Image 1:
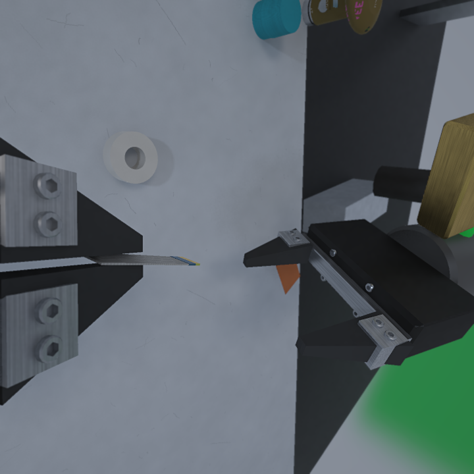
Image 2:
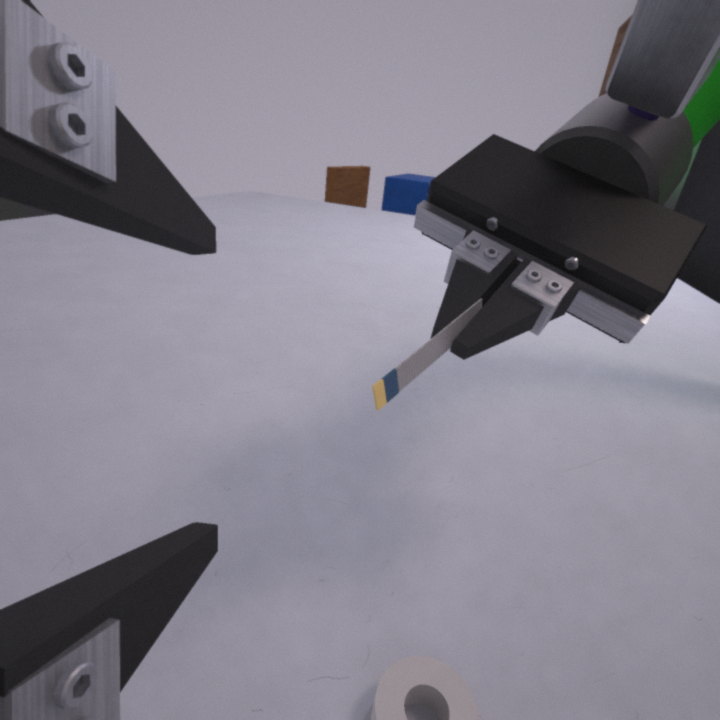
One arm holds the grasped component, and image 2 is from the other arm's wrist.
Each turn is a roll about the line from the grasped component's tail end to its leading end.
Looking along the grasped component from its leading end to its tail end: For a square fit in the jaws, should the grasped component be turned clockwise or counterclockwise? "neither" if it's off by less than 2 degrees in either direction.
Clockwise
